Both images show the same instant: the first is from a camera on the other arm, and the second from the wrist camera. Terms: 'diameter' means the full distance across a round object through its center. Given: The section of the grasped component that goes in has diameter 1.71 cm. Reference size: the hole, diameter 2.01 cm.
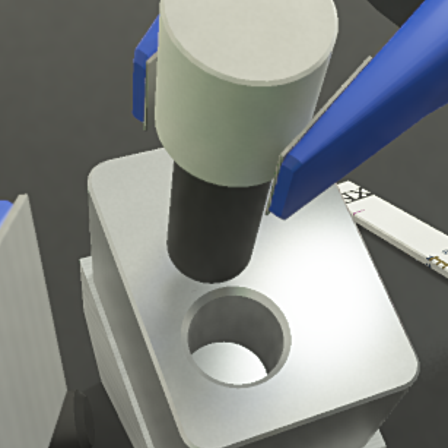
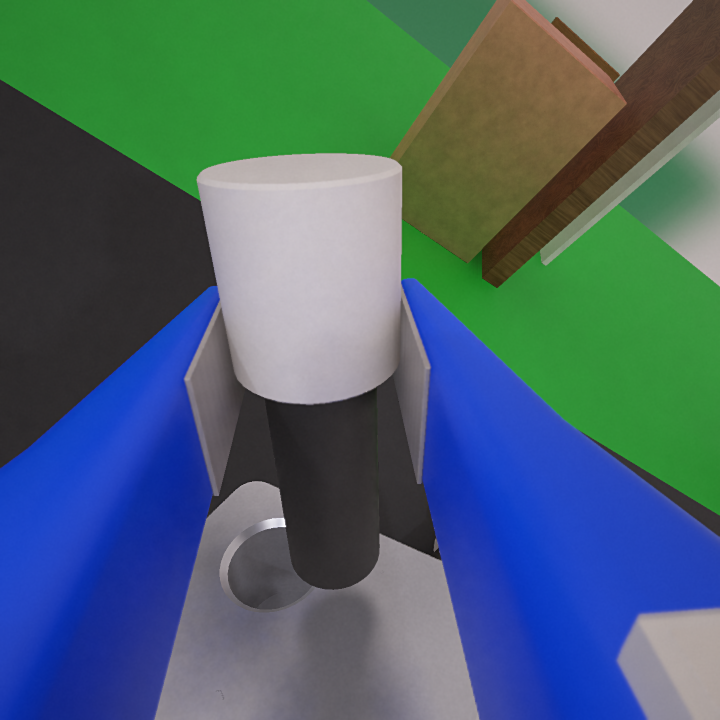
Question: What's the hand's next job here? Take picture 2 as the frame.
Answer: Shift the grasped component 12.5 mm left and 9.4 mm farther from the camera. Then slide it straight in.
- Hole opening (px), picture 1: (236, 336)
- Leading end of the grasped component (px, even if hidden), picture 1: (209, 249)
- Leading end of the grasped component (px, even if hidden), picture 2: (335, 555)
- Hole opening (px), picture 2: (274, 560)
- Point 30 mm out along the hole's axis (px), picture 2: (255, 457)
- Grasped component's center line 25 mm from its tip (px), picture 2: (326, 456)
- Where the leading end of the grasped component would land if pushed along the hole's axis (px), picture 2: (338, 588)
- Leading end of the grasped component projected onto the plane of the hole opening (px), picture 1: (205, 273)
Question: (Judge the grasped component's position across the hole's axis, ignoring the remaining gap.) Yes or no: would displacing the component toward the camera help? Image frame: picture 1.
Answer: Yes
